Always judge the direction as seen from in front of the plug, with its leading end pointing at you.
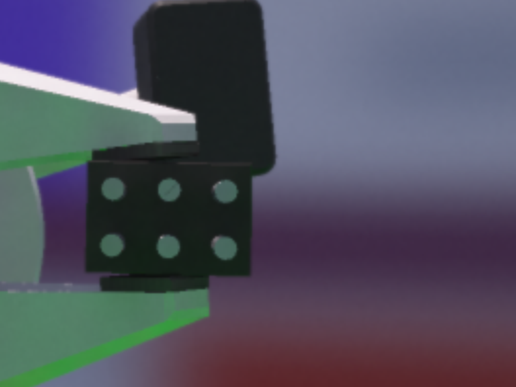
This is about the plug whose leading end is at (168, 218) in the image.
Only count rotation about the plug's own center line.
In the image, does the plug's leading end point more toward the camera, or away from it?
Toward
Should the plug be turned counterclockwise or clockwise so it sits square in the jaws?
Counterclockwise
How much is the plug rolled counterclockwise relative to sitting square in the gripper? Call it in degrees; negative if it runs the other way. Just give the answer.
-5
